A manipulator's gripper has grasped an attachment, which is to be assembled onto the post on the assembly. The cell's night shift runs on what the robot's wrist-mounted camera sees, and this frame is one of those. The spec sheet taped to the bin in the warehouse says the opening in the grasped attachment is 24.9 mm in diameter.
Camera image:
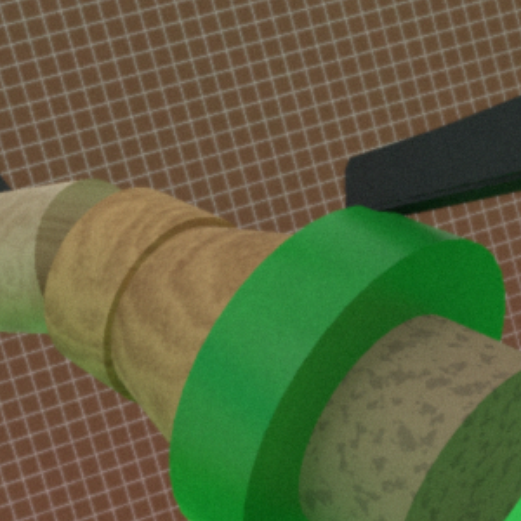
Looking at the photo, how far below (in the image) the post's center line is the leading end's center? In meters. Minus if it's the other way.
0.0034
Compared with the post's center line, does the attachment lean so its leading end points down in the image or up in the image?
up
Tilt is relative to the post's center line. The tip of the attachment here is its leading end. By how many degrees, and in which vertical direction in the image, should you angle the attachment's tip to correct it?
22° down
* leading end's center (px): [118, 279]
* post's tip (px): [95, 258]
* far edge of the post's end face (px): [150, 256]
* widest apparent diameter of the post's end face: 156 px
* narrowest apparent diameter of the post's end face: 115 px
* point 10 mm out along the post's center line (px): [140, 255]
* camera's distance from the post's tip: 14.8 cm
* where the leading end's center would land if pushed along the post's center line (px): [95, 280]
